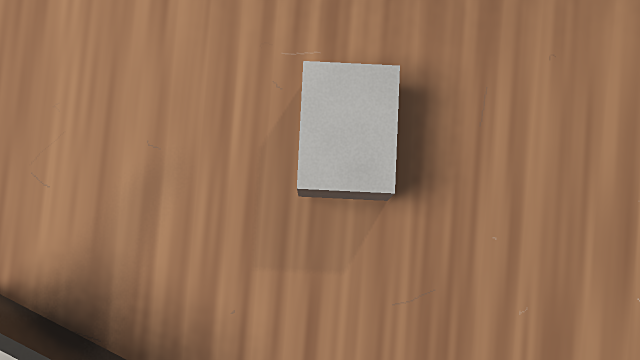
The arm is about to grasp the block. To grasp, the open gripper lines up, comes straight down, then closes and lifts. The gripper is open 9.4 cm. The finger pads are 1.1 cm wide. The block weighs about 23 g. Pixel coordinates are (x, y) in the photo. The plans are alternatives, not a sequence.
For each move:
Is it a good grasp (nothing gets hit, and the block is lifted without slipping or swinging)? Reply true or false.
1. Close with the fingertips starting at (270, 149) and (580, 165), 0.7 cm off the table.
true
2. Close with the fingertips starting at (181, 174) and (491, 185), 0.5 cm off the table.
true
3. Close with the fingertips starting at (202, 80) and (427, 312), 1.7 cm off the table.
false
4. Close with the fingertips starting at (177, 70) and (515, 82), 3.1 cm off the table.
false
